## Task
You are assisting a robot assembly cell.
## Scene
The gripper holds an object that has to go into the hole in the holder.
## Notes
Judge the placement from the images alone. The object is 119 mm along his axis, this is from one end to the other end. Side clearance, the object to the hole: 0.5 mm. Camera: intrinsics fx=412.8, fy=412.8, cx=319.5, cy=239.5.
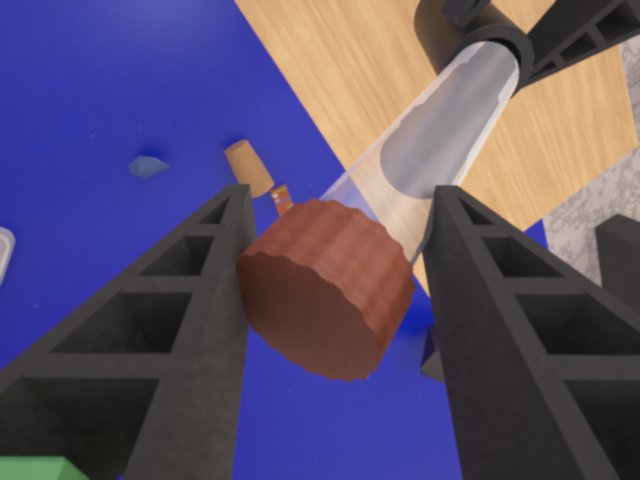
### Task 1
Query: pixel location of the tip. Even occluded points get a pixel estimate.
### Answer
(483, 75)

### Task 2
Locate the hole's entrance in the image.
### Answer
(487, 71)

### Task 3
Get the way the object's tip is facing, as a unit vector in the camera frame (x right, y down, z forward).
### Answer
[0.50, -0.58, 0.64]

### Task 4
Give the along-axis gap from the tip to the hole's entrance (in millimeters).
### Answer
11 mm

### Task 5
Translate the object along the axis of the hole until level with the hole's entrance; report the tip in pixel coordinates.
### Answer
(474, 63)

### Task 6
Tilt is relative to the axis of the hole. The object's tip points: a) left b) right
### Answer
b

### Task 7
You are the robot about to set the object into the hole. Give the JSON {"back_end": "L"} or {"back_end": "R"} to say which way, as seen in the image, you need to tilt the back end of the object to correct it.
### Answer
{"back_end": "R"}

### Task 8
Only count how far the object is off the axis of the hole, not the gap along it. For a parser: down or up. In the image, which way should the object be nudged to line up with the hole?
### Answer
down

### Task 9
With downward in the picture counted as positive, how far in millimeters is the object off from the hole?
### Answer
-3 mm

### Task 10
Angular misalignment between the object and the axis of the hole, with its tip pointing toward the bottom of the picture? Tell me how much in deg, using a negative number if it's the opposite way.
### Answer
1

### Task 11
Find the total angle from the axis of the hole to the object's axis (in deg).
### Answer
30 degrees
